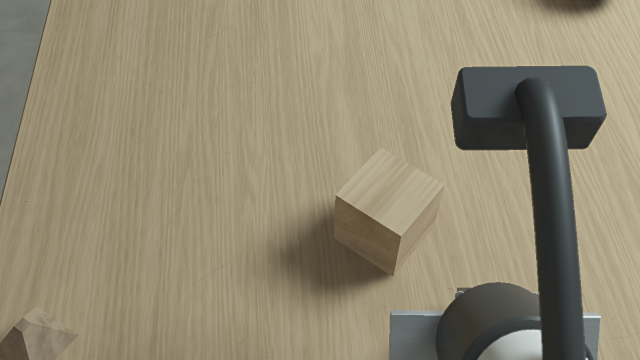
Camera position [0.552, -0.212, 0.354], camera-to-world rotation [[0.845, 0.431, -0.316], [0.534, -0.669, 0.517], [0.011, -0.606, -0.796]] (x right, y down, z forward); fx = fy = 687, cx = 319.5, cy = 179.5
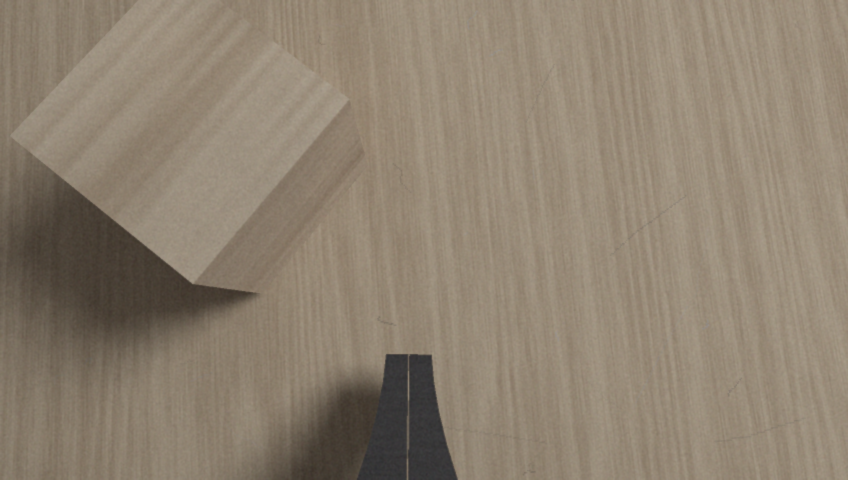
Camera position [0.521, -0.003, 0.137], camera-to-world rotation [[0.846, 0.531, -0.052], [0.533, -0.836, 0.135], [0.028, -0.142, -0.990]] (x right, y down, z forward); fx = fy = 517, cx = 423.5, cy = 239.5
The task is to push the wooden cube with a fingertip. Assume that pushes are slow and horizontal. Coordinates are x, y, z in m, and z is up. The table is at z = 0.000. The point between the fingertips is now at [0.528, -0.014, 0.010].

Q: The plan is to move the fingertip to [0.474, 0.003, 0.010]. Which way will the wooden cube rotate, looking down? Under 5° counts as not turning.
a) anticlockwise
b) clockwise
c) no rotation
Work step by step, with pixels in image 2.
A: The push goes from [408, 369] to [262, 191].
In image 2, it goes mostly up.
The center of mass is at [224, 153]. Projected to the push's height, it's at [241, 168].
The push's line passes through the center of mass.
Pushing up, through the center of mass, slides it with almost no turn.
Answer: c
